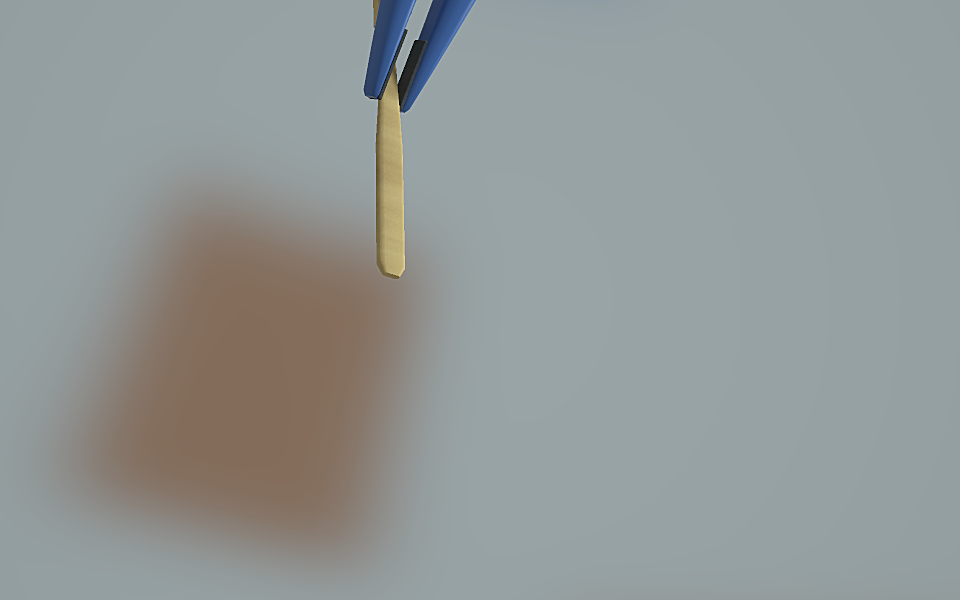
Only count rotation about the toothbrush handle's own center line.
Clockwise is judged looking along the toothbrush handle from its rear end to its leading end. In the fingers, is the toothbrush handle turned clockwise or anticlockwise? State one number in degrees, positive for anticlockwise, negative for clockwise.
-7
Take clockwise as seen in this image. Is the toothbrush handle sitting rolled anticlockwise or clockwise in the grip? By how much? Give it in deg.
7° anticlockwise
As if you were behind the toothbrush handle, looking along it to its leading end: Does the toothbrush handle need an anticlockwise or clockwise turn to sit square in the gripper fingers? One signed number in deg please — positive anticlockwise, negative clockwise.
7
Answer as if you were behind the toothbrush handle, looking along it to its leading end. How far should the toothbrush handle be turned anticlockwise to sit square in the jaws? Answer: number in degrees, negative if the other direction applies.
7
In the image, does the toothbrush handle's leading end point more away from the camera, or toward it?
Toward
